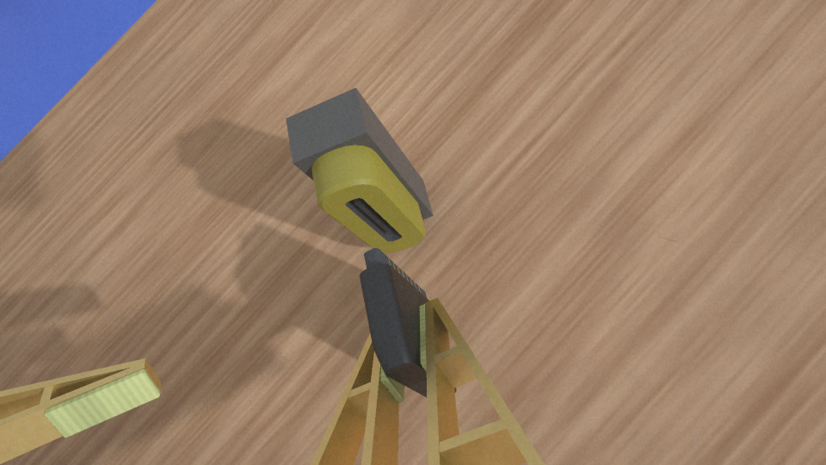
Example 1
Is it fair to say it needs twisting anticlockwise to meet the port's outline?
No
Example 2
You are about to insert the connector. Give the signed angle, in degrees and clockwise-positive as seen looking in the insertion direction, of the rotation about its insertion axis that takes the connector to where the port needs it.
+4°
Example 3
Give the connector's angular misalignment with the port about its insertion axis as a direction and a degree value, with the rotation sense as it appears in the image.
anticlockwise 4 deg
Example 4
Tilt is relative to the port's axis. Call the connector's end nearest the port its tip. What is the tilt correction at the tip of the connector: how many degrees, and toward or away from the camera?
12° toward the camera
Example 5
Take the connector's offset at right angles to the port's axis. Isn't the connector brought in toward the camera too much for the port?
No
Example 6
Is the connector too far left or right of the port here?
right
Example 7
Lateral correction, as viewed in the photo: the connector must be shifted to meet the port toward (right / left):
Left
